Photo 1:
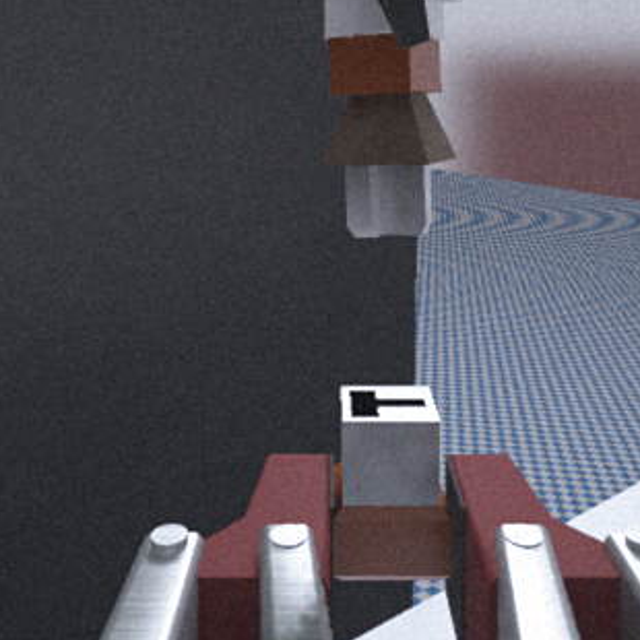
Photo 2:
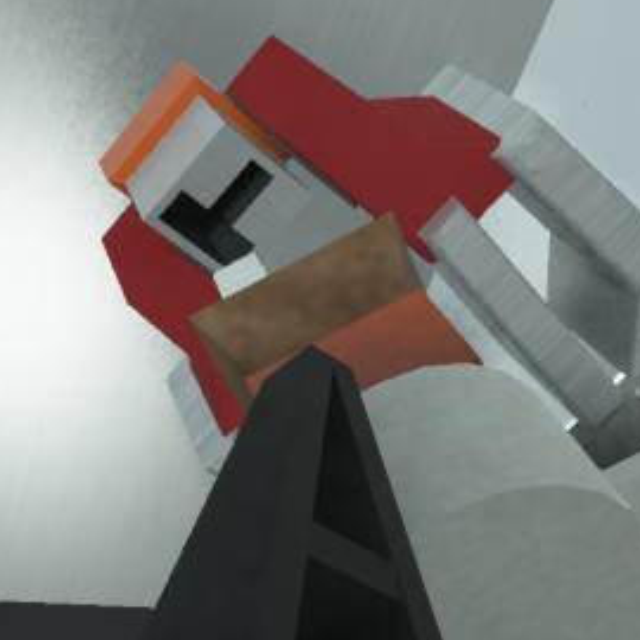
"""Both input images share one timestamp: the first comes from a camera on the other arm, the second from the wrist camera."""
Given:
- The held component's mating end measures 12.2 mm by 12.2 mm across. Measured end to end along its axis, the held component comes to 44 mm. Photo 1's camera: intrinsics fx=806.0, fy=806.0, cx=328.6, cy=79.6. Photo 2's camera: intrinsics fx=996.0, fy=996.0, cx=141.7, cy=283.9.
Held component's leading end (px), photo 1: (394, 233)
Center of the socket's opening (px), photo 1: (387, 403)
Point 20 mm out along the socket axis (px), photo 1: (387, 280)
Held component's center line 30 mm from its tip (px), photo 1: (386, 56)
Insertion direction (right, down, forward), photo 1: [0.00, 1.00, -0.03]
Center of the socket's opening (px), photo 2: (229, 207)
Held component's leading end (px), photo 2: (292, 285)
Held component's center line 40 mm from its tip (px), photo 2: (475, 586)
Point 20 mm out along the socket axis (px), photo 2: (279, 278)
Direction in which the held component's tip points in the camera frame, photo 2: [-0.14, -0.45, 0.88]
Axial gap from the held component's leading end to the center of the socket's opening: 27.3 mm
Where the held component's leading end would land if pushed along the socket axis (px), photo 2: (220, 186)
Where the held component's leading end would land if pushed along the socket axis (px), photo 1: (394, 397)
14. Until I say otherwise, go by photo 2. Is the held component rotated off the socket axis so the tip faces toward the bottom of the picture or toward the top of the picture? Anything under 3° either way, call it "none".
none
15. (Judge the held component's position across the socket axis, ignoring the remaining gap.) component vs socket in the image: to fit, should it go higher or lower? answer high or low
low
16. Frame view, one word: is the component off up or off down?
up
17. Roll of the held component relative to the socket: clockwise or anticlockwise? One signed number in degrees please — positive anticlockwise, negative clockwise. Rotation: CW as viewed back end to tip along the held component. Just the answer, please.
-22
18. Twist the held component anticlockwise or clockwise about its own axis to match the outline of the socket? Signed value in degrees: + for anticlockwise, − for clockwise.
22
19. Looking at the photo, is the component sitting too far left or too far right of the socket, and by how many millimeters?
Too far left, 1.2 mm
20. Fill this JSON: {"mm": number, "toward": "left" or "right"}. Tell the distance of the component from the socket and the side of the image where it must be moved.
{"mm": 1.2, "toward": "right"}
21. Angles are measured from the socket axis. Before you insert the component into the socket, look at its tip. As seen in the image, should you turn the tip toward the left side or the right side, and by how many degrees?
The left side, 3 degrees
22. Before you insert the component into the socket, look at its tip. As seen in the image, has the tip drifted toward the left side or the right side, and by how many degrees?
The right side, 3 degrees
